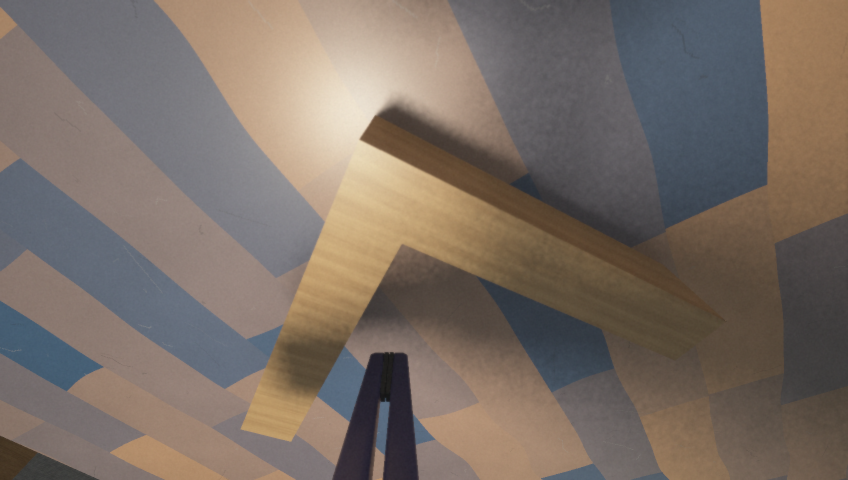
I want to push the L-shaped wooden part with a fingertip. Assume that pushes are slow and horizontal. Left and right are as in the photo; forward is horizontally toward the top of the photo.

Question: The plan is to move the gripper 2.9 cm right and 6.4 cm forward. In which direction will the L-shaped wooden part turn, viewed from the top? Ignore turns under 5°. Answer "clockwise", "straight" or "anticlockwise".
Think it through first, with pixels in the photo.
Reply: The push goes from (389, 356) to (487, 188).
In the photo, it goes mostly up.
The center of mass is at (426, 282). Projected to the push's height, it's at (426, 298).
The push's line passes through the center of mass.
Pushing up, through the center of mass, slides it with almost no turn.
Answer: straight
